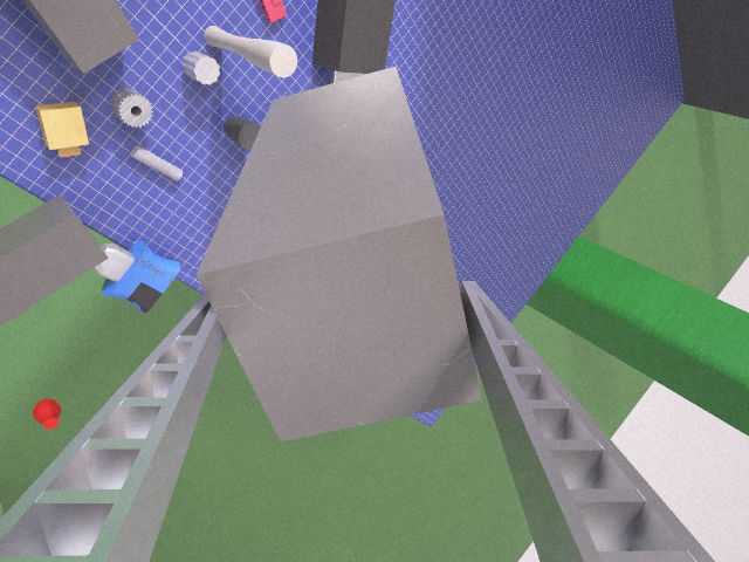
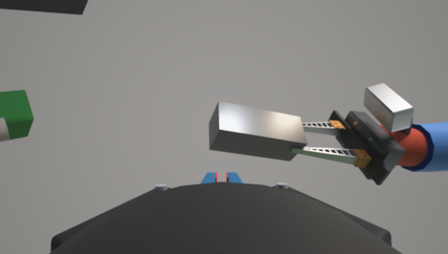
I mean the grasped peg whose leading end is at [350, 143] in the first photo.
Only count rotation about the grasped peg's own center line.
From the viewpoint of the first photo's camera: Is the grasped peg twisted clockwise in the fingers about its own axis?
No

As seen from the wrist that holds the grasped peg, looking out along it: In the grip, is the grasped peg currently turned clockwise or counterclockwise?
Counterclockwise

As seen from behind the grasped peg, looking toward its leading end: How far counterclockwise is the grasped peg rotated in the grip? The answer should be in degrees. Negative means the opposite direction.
+17
